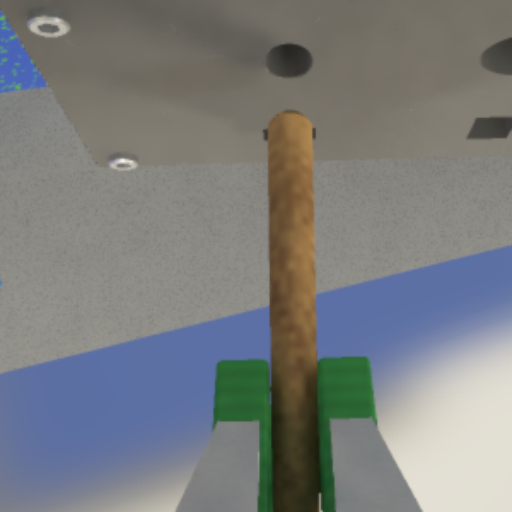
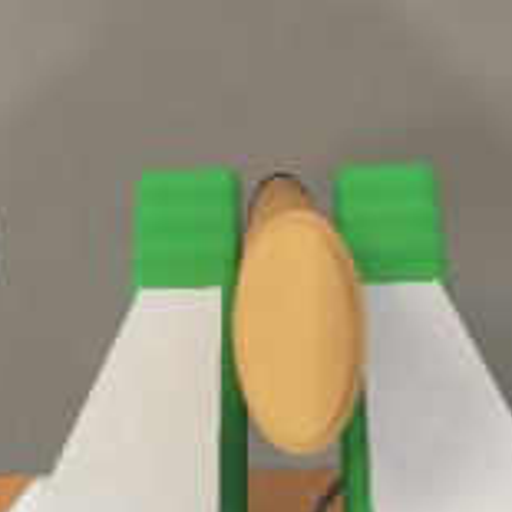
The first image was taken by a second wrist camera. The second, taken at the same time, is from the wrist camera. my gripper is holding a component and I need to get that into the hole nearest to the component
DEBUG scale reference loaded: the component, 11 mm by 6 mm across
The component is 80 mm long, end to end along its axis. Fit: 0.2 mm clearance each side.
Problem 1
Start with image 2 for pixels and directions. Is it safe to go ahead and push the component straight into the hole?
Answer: Yes. It's lined up and straight, so push it straight in.
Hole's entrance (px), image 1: [288, 62]
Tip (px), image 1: [289, 122]
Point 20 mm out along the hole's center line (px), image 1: [292, 206]
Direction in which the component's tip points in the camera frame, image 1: [-0.01, -0.99, 0.17]
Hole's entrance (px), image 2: [282, 236]
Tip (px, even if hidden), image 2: [282, 240]
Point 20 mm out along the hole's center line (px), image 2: [282, 250]
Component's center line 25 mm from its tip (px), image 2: [286, 258]
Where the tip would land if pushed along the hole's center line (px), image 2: [283, 235]
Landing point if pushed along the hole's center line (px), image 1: [288, 62]
